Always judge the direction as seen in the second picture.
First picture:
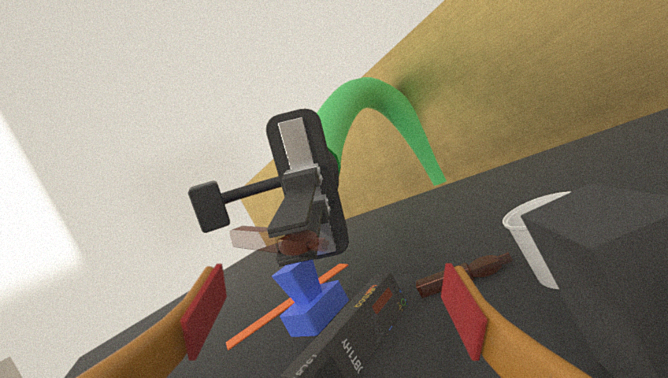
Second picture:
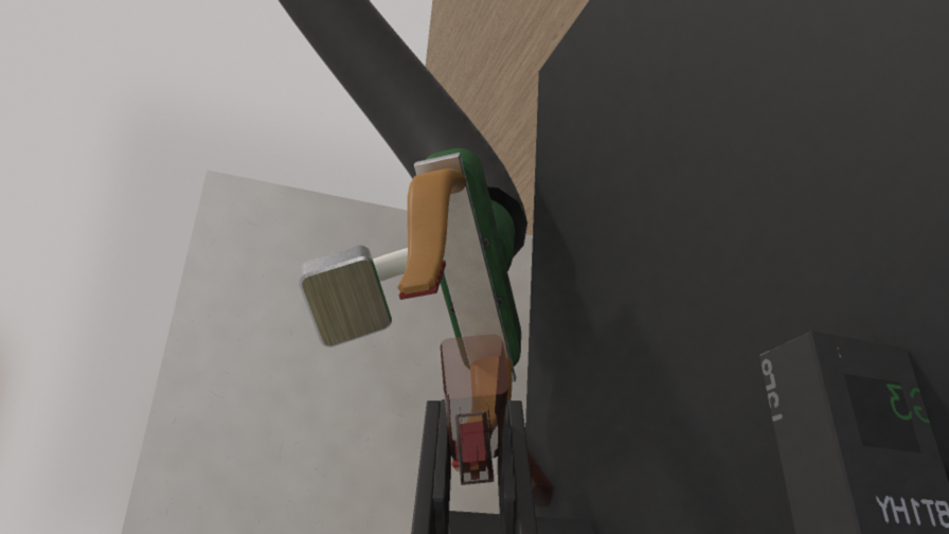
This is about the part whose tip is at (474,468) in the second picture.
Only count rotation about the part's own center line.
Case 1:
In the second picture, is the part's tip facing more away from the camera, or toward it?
away
